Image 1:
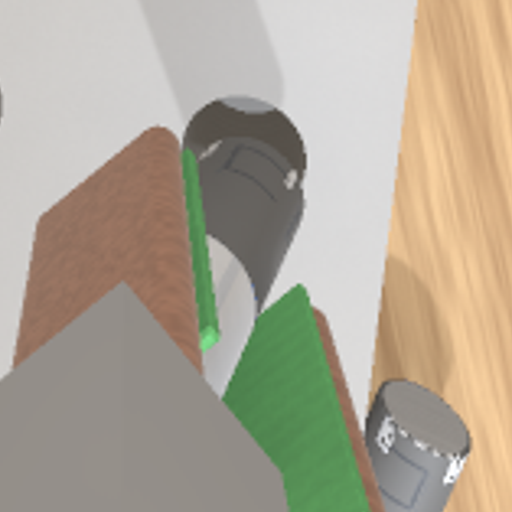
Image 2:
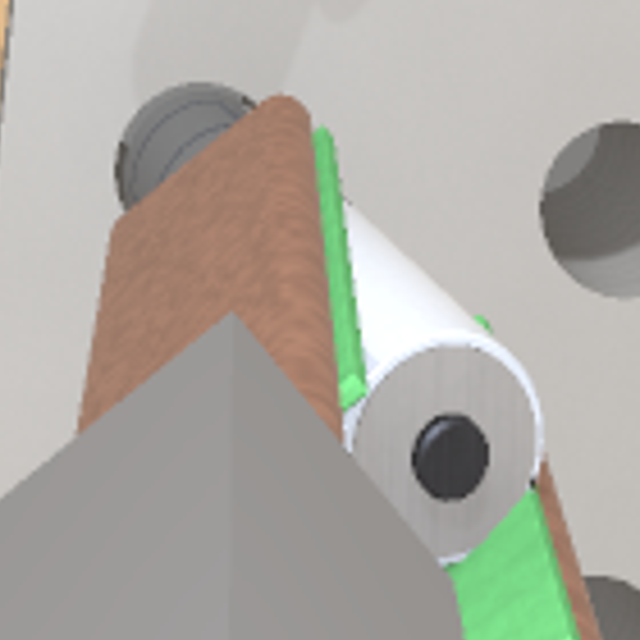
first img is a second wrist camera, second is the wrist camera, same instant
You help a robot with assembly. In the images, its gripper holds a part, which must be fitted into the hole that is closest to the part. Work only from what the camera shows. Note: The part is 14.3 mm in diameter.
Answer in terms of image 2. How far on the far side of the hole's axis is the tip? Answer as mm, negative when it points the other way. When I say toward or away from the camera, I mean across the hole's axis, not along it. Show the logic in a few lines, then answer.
Image 2: tip at [196, 168], hole at [200, 170]
Image 1: tip at [248, 190], hole at [243, 155]
Let g be the gap along the axis, d the offset away from image 2's camera, and s the offset to the right in image 2
s ≈ -0.3 mm
In image 2 it looks -0.3 mm out along the axis: 0.31 g + 0.95 d = -0.3
In image 1 it looks 4.0 mm out along the axis: 0.46 g - 0.82 d + 0.35 s = 4.0
Solving: g = 5.3 mm, d = -2.0 mm
Answer: -2.0

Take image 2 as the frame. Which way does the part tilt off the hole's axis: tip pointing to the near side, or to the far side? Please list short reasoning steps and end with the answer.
Tip at [196, 168]
50 mm back along its center line: [445, 451]
If it were straight, that would be at [281, 426]
The difference has a component of 92.7 px to the far side
At about 16.77 px/mm, that's 92.7 / 16.77 = 5.5 mm
Its back end leans asin(5.5 / 50) = 6° that way, so its tip points to the near side
Answer: Near side

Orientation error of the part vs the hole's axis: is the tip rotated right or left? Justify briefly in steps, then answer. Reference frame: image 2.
Tip at [196, 168]
50 mm back along its center line: [445, 451]
If it were straight, that would be at [281, 426]
The difference has a component of 148.4 px right
At about 15.97 px/mm, that's 148.4 / 15.97 = 9.3 mm
Its back end leans asin(9.3 / 50) = 11° that way, so its tip points left
Answer: Left

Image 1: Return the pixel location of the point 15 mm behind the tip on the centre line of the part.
[216, 248]

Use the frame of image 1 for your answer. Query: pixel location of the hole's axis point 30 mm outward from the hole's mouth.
[232, 292]

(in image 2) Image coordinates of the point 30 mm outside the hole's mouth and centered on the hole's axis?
[242, 295]

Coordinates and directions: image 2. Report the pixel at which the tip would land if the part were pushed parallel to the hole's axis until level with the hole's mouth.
[190, 150]

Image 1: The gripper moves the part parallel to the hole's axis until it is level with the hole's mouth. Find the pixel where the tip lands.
[250, 169]

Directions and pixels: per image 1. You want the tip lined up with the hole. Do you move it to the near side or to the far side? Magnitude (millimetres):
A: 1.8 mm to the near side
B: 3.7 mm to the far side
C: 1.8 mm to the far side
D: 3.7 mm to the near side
A
